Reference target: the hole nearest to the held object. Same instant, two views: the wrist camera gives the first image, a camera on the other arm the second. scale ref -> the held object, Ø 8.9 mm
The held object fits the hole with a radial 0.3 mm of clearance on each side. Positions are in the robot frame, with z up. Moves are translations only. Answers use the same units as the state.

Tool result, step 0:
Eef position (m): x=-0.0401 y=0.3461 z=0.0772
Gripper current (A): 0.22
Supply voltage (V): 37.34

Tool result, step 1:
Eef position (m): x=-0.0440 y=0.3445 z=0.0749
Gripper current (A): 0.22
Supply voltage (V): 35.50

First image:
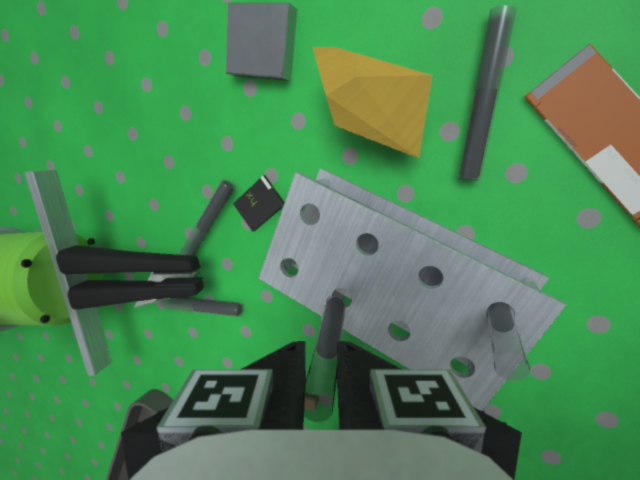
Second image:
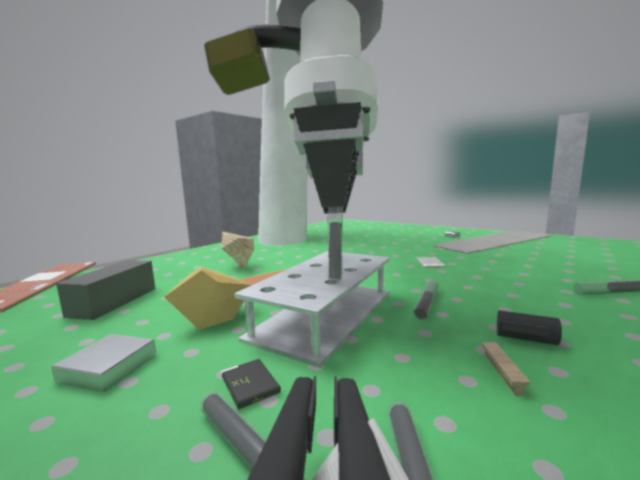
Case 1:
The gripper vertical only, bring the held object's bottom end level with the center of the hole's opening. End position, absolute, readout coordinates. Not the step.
x=-0.0440 y=0.3445 z=0.0729
